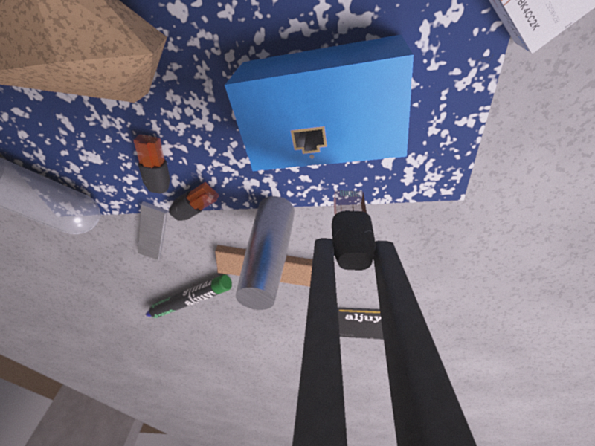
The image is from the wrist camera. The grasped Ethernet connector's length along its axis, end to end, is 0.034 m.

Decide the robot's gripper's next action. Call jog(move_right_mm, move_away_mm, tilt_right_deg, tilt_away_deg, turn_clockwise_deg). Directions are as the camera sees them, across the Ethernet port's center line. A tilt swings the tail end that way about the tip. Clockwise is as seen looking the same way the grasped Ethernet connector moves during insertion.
jog(-18.0, -16.5, -4, -2, -11)
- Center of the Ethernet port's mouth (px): (308, 138)
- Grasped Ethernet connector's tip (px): (348, 196)
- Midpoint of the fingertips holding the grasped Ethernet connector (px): (352, 244)
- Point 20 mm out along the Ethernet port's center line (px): (304, 163)
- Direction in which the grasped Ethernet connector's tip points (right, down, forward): [0.04, -0.71, 0.70]
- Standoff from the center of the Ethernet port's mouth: 0.0174 m
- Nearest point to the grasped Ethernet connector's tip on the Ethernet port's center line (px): (305, 160)
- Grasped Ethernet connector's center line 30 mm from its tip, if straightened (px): (349, 249)
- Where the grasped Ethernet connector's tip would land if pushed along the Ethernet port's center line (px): (347, 173)
